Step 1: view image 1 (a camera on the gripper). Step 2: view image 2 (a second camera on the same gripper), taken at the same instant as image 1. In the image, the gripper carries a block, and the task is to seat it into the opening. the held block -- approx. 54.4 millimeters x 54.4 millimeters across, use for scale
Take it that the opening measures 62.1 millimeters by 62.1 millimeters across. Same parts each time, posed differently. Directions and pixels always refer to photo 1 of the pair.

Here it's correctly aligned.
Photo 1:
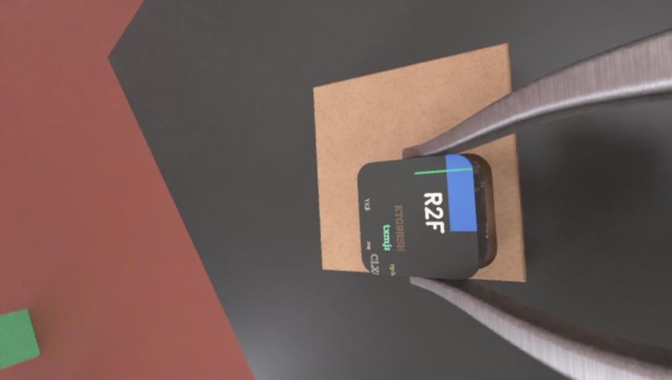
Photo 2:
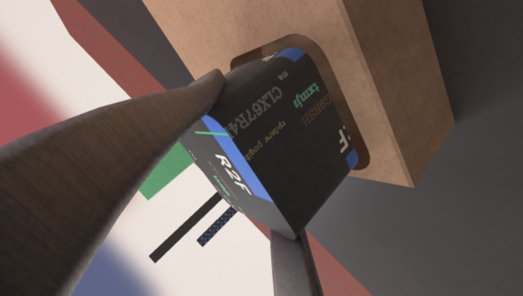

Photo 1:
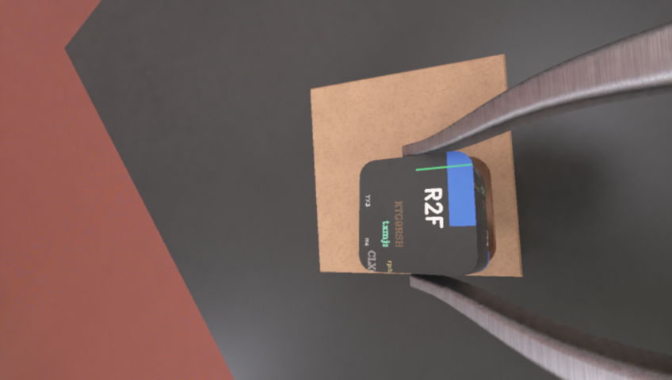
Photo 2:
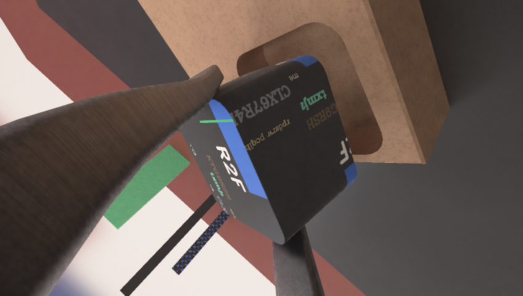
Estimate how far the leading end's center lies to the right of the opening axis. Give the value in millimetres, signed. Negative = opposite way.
+0.3

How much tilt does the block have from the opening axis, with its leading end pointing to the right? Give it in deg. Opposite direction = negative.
+8.4

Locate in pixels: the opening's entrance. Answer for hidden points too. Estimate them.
[435, 212]

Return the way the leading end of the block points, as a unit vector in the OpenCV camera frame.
[0.49, 0.19, 0.85]
